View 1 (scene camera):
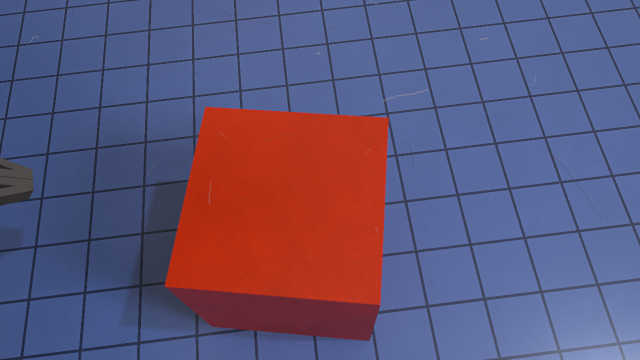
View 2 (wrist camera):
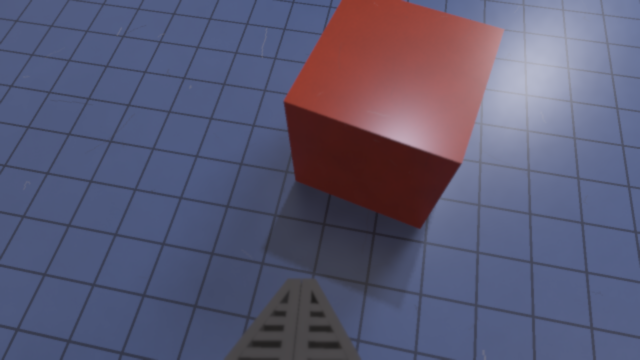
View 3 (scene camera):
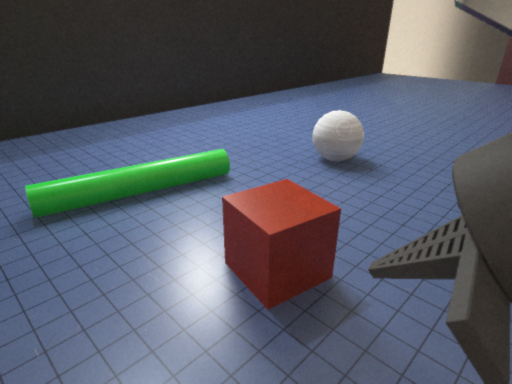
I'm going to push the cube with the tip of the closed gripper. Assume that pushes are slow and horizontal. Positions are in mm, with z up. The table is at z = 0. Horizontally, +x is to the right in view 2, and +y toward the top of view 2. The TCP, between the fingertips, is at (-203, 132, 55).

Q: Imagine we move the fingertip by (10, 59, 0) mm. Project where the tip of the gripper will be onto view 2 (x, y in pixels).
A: (335, 106)

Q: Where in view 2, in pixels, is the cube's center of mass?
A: (387, 114)

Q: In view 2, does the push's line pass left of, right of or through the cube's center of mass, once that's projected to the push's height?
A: Left of it

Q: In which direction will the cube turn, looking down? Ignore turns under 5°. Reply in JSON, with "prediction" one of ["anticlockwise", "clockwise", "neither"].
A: {"prediction": "clockwise"}

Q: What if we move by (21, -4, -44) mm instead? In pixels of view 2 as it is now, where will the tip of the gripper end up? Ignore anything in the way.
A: (366, 322)
